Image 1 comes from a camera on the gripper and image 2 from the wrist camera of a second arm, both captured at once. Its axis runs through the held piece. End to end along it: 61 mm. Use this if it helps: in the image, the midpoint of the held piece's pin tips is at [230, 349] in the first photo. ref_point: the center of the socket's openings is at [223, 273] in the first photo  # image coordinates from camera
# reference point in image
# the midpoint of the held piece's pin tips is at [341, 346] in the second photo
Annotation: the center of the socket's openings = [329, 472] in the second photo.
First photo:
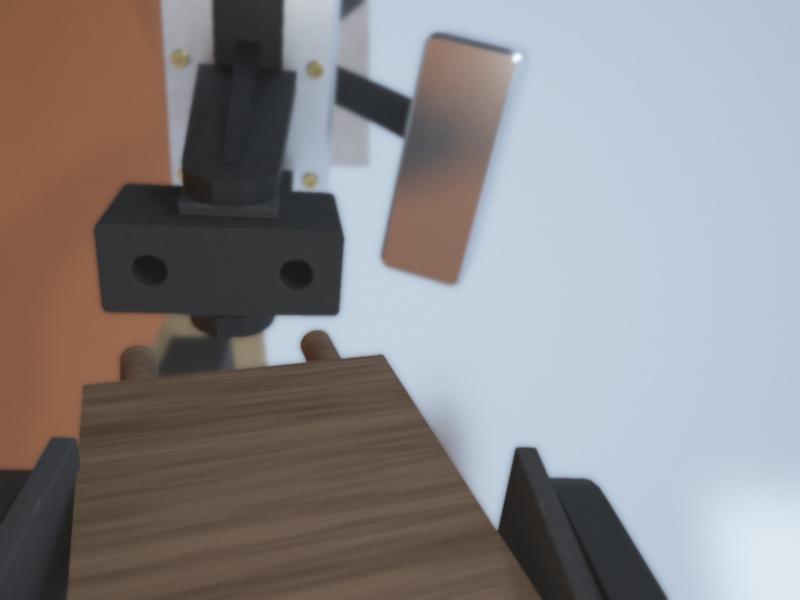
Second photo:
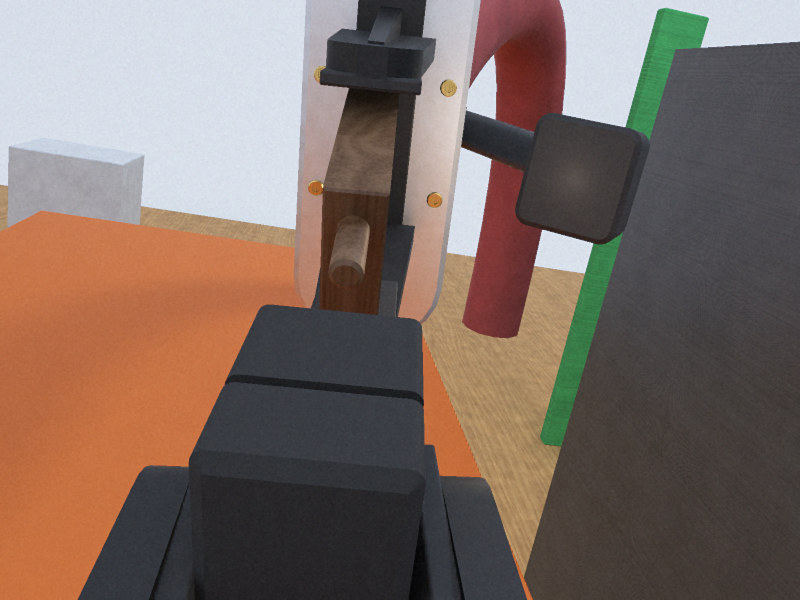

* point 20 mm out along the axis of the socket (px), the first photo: [213, 327]
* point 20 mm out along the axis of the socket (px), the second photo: [345, 379]
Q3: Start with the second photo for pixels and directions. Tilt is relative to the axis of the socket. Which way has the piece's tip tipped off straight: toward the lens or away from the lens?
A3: Away from the lens, by 11°.
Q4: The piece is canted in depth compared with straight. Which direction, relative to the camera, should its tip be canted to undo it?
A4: Toward the camera
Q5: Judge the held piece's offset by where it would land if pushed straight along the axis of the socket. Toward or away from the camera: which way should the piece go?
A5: Away from the camera
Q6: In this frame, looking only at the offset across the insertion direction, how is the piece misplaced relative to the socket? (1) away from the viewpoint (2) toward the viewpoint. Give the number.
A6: 2
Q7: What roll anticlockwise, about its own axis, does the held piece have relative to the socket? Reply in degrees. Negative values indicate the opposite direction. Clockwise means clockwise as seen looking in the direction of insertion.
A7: 0
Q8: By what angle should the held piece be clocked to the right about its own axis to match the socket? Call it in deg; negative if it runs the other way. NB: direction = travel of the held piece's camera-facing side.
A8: 0
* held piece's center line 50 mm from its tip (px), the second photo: [366, 186]
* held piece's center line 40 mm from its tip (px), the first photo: [287, 554]
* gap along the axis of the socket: 24 mm
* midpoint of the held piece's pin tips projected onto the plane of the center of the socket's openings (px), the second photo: [320, 452]
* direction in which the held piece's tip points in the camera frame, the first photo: [-0.35, -0.44, 0.83]
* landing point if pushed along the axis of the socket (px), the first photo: [239, 280]
